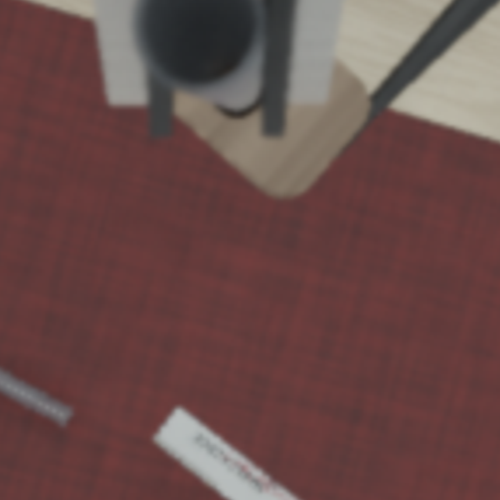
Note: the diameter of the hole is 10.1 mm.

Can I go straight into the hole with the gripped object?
Yes. It's lined up and straight, so push it straight in.
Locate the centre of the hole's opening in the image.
(237,90)
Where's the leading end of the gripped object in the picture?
(236,85)
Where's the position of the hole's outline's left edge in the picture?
(209,90)
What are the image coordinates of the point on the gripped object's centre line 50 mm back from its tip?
(230,76)
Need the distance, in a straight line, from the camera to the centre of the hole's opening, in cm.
23.0 cm
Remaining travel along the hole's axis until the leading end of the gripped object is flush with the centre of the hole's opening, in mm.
Hard to tell when looking along the axis: probably 0 to 22 mm. A look from the side would settle it.
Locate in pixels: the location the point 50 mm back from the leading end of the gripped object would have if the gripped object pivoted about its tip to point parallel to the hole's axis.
(234,76)
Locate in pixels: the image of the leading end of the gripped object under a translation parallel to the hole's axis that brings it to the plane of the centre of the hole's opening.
(237,87)
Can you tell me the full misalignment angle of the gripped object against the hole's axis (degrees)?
1°
